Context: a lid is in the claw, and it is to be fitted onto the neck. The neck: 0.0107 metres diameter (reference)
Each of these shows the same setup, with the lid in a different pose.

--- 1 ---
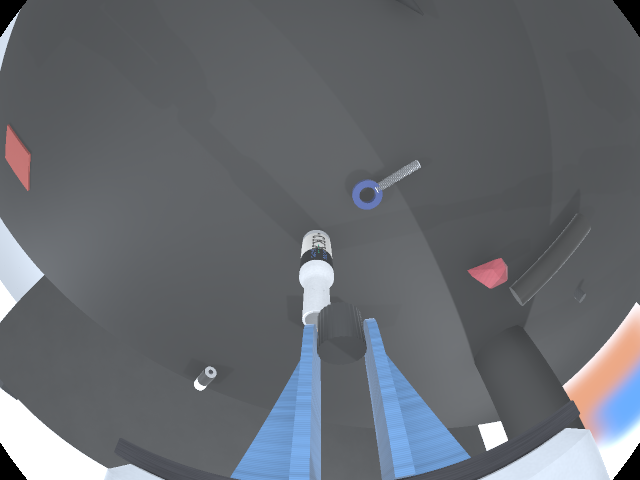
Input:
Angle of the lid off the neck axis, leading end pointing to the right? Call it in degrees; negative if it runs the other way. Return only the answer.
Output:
1

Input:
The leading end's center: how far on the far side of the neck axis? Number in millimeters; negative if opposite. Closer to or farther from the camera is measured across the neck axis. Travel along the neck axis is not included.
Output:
-1.1

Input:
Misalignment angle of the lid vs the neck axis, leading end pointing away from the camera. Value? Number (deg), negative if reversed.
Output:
2
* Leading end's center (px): (339, 318)
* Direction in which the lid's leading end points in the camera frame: [0.00, -0.44, 0.90]
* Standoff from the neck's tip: 0.5 mm

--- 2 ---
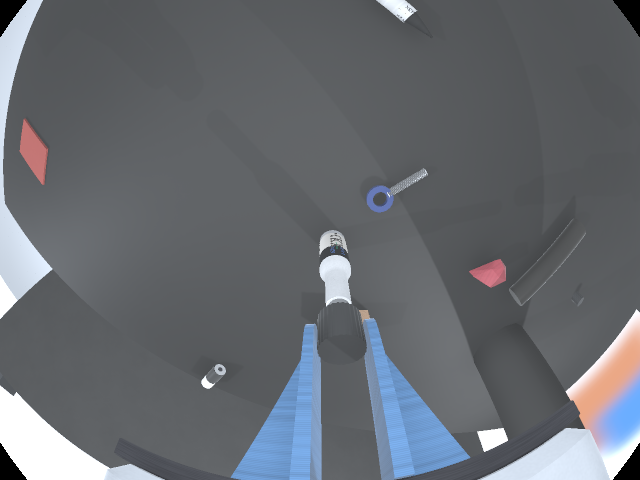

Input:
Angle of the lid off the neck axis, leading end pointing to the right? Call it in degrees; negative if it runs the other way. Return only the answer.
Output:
0

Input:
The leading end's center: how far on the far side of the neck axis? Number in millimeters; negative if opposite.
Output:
-4.4

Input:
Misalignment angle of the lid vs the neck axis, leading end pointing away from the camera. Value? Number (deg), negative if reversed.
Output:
2
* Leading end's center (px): (339, 318)
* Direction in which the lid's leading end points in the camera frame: [0.01, -0.40, 0.91]
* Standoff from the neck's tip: 11.3 mm

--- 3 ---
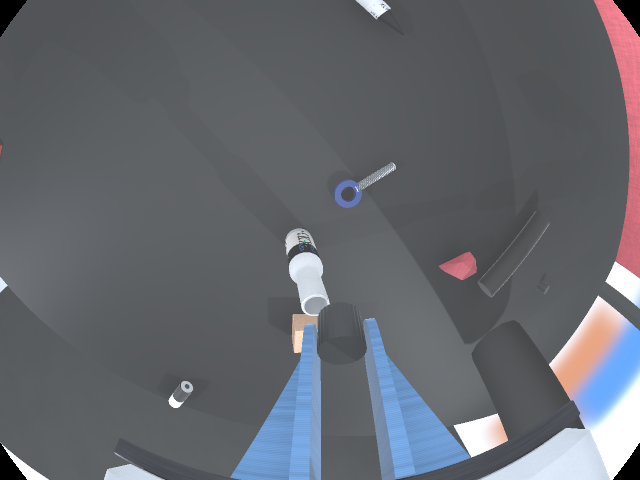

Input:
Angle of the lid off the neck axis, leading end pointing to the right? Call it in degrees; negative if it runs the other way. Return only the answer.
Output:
11

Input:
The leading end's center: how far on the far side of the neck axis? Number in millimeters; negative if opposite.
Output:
3.4
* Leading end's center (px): (339, 318)
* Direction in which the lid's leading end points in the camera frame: [0.00, -0.44, 0.90]
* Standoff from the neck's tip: 6.4 mm

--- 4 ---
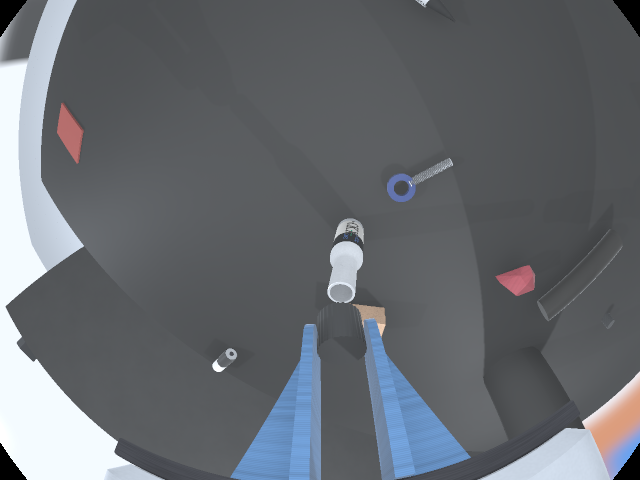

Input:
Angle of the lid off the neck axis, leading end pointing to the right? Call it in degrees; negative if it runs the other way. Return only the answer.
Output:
-10

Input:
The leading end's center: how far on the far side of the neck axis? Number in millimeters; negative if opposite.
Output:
4.1

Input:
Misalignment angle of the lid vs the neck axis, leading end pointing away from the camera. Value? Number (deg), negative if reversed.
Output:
1
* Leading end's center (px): (339, 318)
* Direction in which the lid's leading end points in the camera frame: [0.00, -0.44, 0.90]
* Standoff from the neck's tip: 9.2 mm

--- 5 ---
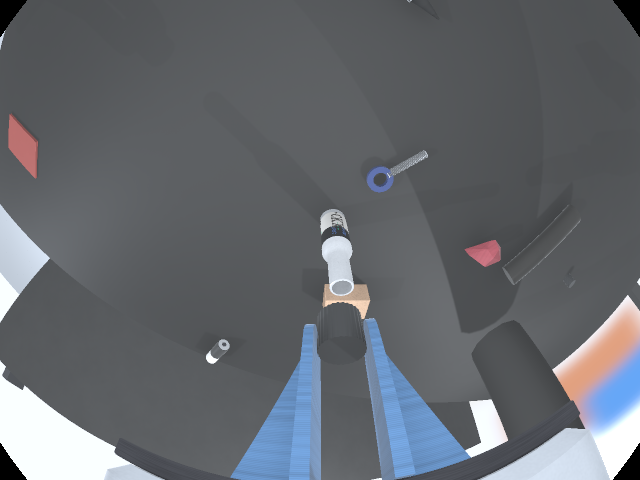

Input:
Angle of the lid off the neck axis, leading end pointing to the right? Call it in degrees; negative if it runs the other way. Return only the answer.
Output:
0

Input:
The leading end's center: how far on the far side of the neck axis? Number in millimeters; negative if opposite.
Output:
-4.9

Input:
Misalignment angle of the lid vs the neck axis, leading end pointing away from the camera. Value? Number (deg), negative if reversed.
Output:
8
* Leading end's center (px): (339, 318)
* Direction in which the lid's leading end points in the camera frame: [0.00, -0.44, 0.90]
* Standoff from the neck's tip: 19.6 mm

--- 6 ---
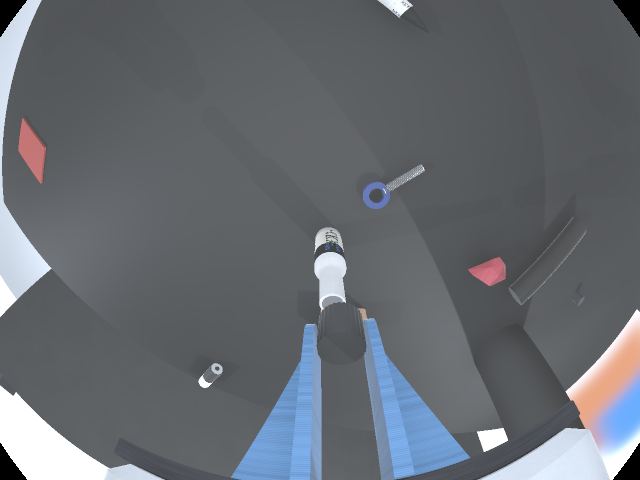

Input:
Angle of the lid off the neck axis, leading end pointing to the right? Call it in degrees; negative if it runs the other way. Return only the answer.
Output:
2

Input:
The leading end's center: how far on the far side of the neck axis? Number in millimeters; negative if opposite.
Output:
-1.4

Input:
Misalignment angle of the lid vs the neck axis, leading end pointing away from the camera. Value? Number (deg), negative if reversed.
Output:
6
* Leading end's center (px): (340, 319)
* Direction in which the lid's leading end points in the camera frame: [0.05, -0.34, 0.94]
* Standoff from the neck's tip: 10.3 mm

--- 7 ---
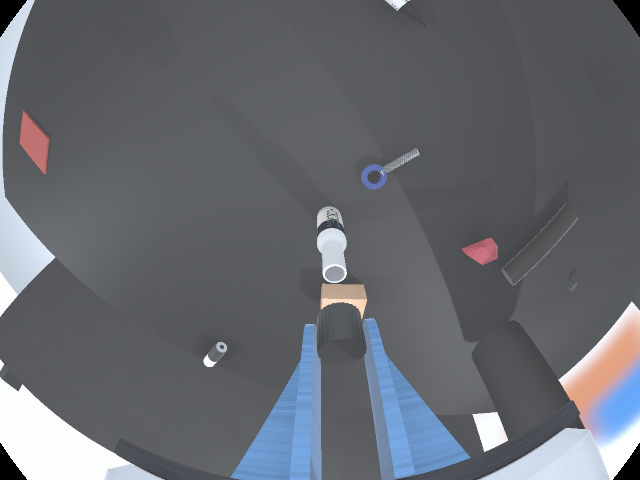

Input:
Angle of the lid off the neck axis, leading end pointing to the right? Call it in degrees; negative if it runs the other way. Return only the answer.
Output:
0

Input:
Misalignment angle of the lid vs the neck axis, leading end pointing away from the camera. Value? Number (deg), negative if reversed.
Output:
0
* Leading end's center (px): (339, 317)
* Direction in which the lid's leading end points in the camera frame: [-0.01, -0.50, 0.86]
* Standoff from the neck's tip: 25.1 mm

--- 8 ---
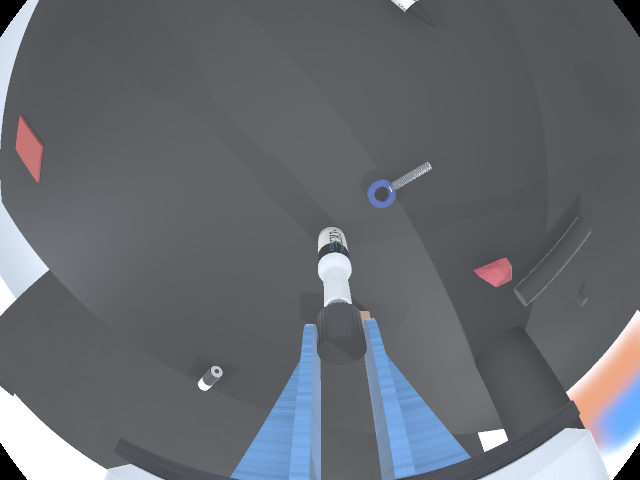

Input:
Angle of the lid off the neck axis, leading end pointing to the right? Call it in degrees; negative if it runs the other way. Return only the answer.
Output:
0

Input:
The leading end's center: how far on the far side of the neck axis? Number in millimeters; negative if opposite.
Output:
0.0

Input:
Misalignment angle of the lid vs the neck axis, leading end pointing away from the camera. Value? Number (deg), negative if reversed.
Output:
0
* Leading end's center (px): (339, 318)
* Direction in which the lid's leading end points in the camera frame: [0.00, -0.44, 0.90]
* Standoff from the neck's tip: 5.5 mm
